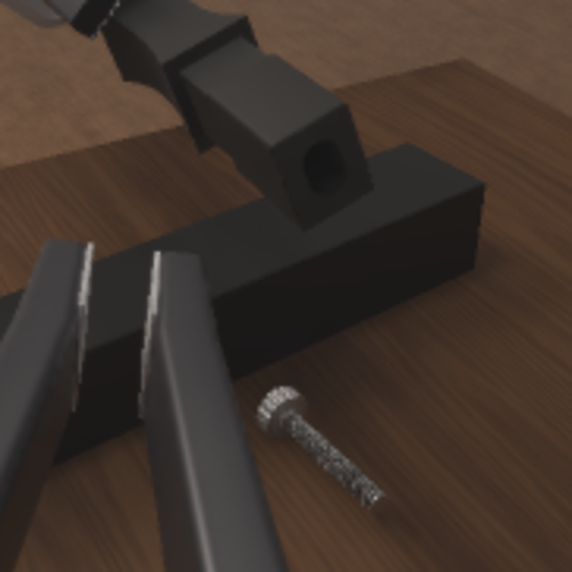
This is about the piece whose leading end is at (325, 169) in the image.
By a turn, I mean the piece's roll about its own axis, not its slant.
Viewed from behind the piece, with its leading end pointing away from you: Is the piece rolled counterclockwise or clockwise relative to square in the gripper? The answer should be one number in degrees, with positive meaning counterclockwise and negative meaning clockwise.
+28
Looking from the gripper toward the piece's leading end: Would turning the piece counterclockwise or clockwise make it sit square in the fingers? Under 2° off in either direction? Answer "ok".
clockwise
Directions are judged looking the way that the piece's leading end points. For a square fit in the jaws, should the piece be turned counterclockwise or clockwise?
clockwise
